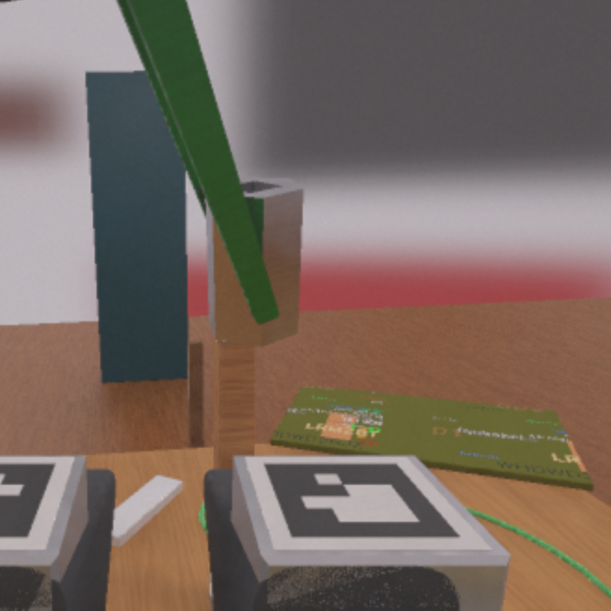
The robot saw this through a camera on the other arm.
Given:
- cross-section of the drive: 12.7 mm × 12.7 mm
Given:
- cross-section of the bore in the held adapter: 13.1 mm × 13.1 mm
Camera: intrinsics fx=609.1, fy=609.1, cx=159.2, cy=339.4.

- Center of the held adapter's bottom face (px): [252, 327]
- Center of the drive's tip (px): [233, 339]
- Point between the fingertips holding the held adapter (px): [252, 296]
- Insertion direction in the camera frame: [0.03, 0.97, 0.25]
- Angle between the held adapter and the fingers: 18°
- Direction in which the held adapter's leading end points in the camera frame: [0.06, 0.90, 0.43]
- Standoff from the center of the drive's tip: 5.8 mm
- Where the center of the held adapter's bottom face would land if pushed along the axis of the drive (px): [251, 343]
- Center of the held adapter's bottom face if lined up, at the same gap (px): [233, 323]
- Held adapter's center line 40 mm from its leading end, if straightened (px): [253, 206]
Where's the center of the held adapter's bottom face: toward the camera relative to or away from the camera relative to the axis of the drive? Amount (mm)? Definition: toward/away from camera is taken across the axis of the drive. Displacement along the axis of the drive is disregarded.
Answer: Unclear from this view: somewhere between 11.0 mm toward and 1.0 mm away. A closer look or another angle would help.
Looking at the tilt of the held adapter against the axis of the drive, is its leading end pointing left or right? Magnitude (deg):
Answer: Right, 1°
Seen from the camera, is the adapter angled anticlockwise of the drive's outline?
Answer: Yes
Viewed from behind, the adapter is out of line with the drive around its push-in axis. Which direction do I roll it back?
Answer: Clockwise
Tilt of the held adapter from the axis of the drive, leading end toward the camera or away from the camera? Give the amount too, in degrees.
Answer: Away, 11°
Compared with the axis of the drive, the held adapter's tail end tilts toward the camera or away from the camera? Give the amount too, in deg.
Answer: Toward, 11°
